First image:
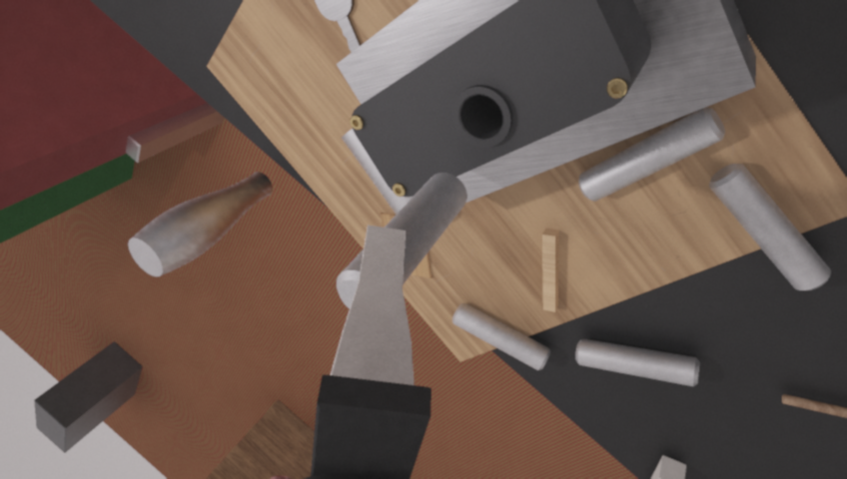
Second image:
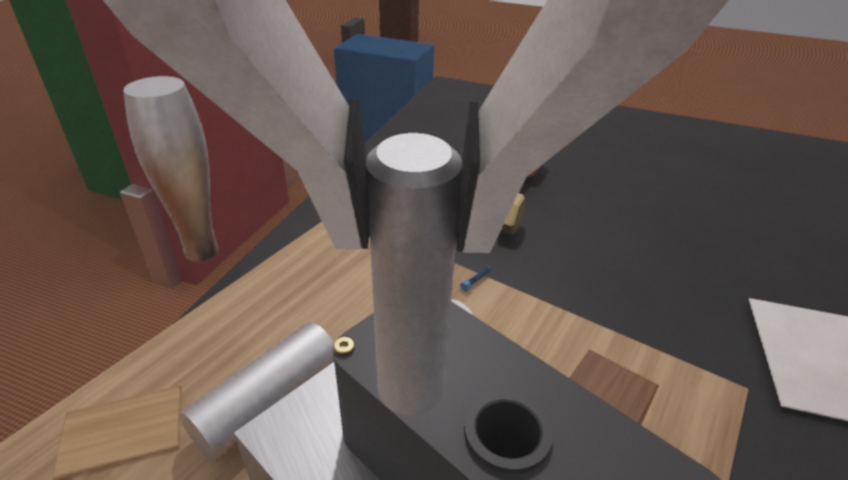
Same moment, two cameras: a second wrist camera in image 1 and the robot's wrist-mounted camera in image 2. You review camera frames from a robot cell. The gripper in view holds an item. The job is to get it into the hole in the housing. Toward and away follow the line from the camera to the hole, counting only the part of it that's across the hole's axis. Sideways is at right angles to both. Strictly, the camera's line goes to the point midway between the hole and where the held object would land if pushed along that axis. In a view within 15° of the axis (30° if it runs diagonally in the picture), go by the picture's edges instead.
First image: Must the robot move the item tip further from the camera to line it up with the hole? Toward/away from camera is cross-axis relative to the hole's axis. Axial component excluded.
no
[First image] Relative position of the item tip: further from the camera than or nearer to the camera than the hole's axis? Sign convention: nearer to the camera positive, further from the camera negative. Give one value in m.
-0.0243
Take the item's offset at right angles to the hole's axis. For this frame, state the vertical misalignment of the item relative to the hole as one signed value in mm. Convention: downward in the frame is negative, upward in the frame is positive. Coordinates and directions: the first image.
-11.6 mm
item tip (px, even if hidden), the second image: (411, 390)
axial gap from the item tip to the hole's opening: 0.0140 m
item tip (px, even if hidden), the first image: (449, 189)
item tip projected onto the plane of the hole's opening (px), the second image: (410, 422)
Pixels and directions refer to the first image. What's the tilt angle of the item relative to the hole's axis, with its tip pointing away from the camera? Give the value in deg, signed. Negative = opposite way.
1
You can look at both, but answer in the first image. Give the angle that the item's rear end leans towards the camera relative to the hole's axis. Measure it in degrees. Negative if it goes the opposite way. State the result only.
1
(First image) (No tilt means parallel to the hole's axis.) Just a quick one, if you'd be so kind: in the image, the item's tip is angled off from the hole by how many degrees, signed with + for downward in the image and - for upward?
-2°
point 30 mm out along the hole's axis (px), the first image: (447, 147)
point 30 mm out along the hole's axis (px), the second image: (523, 354)
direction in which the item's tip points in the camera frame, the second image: [-0.02, 0.77, 0.64]
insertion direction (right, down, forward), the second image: [-0.02, 0.80, 0.60]
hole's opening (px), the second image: (508, 427)
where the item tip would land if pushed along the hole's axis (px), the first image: (463, 175)
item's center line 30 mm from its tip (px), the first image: (416, 228)
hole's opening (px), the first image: (480, 117)
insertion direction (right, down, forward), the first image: [0.46, -0.51, 0.73]
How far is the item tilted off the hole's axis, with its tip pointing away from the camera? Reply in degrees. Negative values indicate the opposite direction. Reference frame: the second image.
2
